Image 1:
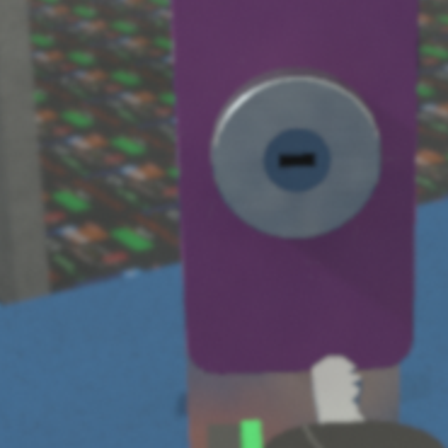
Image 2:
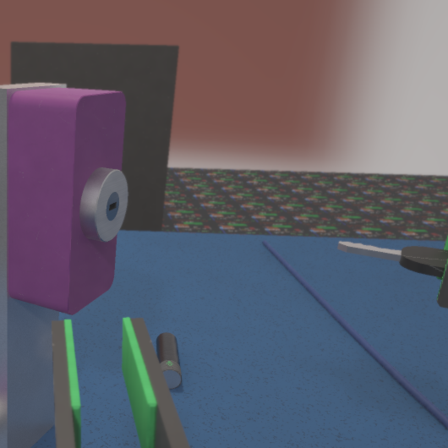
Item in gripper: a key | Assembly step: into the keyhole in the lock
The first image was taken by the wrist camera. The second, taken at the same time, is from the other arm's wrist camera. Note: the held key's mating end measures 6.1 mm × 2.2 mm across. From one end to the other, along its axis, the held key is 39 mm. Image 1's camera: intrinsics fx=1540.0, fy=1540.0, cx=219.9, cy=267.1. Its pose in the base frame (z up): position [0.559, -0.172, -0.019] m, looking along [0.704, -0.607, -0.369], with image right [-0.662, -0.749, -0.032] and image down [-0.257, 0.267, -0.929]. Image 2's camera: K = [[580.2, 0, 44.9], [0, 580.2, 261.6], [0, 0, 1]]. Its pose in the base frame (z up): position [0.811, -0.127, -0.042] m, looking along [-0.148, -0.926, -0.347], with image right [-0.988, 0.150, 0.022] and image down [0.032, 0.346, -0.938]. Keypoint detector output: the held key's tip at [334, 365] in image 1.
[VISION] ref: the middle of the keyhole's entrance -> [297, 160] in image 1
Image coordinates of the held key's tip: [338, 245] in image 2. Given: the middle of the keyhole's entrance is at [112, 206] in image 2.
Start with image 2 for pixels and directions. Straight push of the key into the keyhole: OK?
Yes. It's lined up and straight, so slide it straight in.
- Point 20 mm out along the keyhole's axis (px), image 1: [303, 197]
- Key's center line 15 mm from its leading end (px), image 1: [344, 419]
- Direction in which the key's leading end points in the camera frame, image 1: [-0.01, -0.37, 0.93]
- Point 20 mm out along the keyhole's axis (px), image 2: [158, 214]
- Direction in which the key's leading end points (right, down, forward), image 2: [-0.85, -0.20, 0.49]
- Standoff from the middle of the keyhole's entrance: 85.0 mm
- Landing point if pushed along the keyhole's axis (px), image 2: [112, 206]
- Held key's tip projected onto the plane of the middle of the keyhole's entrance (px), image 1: [297, 160]
